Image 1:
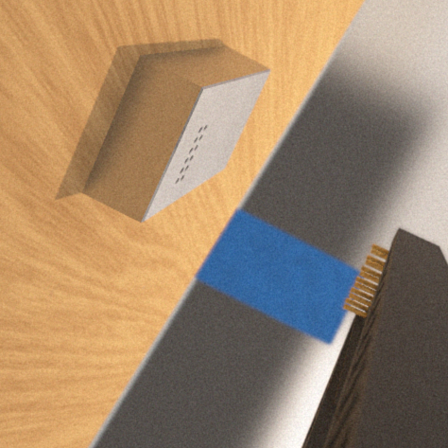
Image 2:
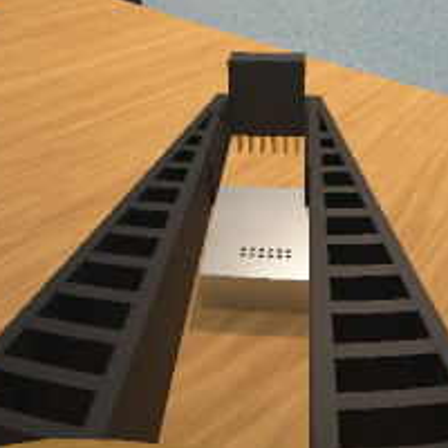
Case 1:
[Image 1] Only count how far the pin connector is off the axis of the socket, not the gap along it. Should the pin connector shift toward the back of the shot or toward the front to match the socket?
Toward the back
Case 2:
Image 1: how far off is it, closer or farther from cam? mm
closer, 18 mm
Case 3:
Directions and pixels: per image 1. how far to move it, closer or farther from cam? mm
farther, 18 mm
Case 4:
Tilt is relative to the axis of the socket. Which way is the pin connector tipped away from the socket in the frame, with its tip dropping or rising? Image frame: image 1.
dropping
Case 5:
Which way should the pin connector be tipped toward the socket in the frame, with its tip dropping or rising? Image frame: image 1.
rising
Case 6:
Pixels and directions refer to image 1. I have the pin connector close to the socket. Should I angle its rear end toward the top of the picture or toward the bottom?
Bottom
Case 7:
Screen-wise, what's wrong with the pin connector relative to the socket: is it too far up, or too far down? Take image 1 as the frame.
It's too far down on the screen.
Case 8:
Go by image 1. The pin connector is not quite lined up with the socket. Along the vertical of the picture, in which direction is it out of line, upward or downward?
Downward
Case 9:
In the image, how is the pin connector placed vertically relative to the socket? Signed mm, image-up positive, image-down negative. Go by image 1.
-9 mm
